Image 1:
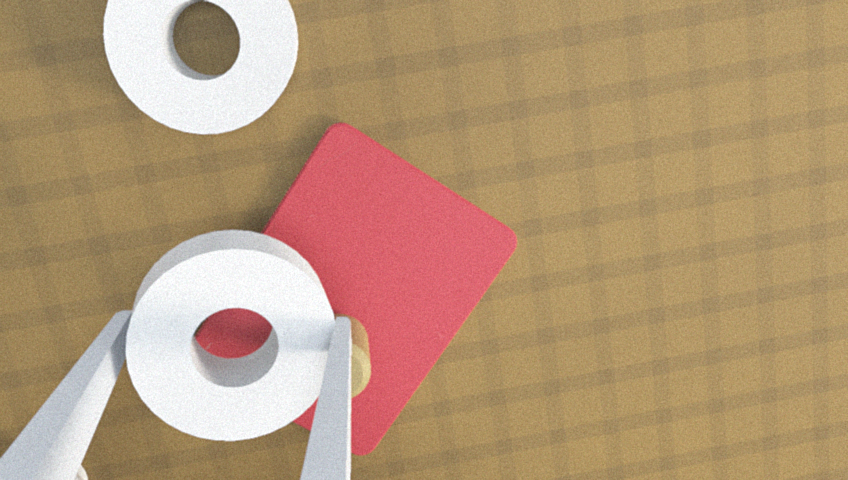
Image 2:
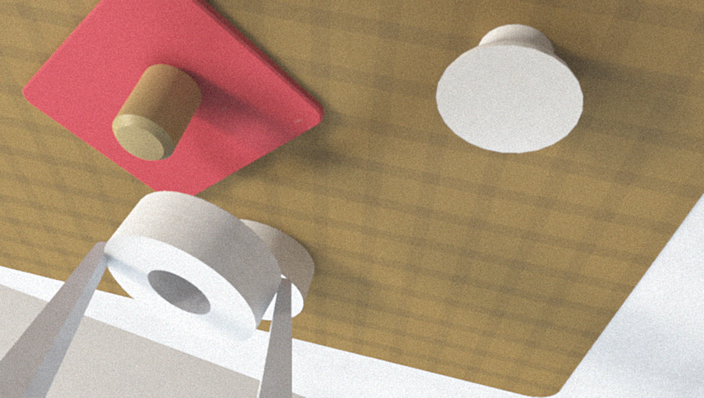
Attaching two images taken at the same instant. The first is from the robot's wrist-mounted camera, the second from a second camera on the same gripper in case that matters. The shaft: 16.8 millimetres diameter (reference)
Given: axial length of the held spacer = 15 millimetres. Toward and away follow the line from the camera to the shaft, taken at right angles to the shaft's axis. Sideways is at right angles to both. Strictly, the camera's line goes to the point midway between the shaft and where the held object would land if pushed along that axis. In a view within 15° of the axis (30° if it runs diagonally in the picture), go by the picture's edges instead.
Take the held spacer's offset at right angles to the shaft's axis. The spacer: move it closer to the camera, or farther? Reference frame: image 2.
Closer
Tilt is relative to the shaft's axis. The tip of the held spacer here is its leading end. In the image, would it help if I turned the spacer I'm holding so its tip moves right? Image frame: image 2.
No
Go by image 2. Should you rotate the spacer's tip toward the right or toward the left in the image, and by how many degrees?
Toward the left, 8°
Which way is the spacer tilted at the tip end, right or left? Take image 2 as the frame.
Right
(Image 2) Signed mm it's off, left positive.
-28.2 mm
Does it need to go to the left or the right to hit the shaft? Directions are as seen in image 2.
left
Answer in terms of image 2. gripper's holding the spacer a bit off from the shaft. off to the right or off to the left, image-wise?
to the right
